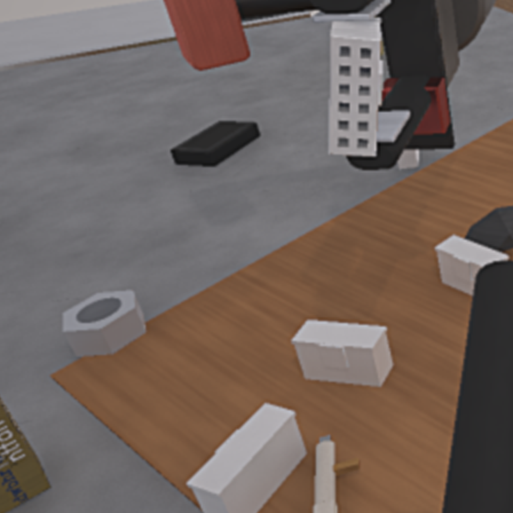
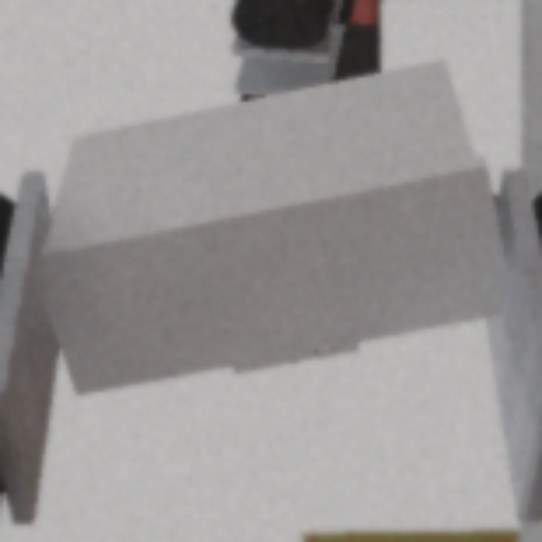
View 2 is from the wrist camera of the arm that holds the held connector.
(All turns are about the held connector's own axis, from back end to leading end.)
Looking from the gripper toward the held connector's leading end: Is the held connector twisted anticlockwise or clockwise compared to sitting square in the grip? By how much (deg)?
anticlockwise, 12.5 degrees

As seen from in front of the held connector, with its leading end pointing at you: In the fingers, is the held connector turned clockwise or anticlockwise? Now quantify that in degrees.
clockwise, 12.5 degrees

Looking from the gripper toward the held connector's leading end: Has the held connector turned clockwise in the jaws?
no

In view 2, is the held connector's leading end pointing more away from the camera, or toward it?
away
